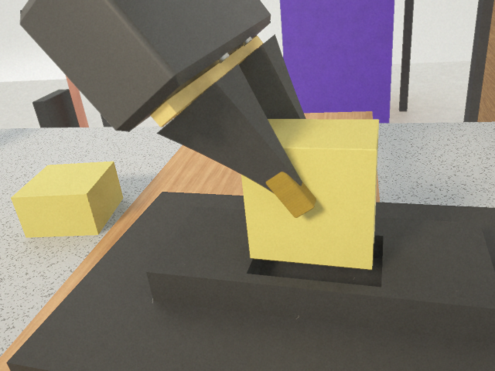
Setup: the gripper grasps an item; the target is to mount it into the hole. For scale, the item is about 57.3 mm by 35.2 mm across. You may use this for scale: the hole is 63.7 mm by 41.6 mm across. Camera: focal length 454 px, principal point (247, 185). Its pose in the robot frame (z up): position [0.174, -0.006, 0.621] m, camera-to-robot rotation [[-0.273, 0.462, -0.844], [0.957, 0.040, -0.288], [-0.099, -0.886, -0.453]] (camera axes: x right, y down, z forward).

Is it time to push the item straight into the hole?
Yes. It's lined up and straight, so push it straight in.
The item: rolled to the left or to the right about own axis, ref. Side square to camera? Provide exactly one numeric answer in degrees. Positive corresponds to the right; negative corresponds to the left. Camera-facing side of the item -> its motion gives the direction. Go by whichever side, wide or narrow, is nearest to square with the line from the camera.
-9
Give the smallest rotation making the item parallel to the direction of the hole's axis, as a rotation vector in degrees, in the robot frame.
[0, 0, 0]
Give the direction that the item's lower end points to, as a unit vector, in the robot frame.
[0.00, -0.01, -1.00]
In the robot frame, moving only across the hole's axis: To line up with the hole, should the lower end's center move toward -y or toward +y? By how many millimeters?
+y, 1.3 mm
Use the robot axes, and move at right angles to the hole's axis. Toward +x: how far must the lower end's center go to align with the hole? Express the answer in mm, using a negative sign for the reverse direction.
0.0
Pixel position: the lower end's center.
(314, 242)
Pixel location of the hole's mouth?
(317, 254)
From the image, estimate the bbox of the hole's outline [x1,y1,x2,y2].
[246, 227, 383, 287]
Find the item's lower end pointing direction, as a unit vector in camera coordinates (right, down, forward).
[0.09, 0.89, 0.46]
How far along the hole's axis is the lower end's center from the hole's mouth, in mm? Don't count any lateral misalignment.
6.8 mm
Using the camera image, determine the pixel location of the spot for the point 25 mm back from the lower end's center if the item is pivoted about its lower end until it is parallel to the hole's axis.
(312, 199)
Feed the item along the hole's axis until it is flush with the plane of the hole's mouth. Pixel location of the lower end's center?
(314, 253)
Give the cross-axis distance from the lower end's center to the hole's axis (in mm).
1.3 mm
